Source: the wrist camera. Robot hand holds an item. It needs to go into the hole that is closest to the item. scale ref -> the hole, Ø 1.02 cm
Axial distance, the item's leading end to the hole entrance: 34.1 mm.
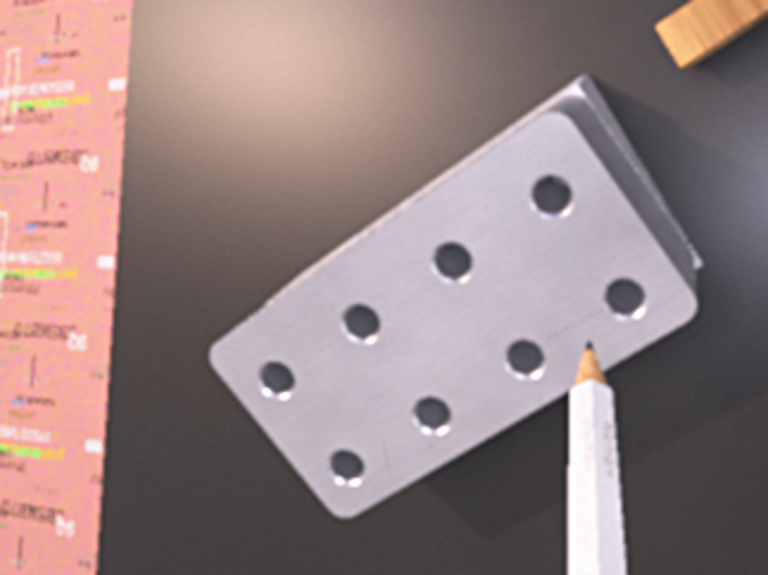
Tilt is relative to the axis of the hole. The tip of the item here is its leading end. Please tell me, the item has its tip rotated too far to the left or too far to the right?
Too far to the left.
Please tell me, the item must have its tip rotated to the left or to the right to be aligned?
To the right.
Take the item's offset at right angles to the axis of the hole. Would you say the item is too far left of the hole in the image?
Yes
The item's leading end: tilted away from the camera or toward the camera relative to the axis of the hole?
toward
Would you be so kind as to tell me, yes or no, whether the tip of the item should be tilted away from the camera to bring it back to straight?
Yes
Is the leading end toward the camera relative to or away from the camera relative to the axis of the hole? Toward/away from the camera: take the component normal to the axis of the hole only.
toward
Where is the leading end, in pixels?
(589, 342)
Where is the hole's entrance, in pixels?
(624, 298)
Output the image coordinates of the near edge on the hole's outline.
(628, 280)
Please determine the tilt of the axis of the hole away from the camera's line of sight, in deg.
23°
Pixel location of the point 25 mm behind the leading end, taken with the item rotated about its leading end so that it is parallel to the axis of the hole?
(573, 403)
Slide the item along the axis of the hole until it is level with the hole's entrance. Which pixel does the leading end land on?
(604, 283)
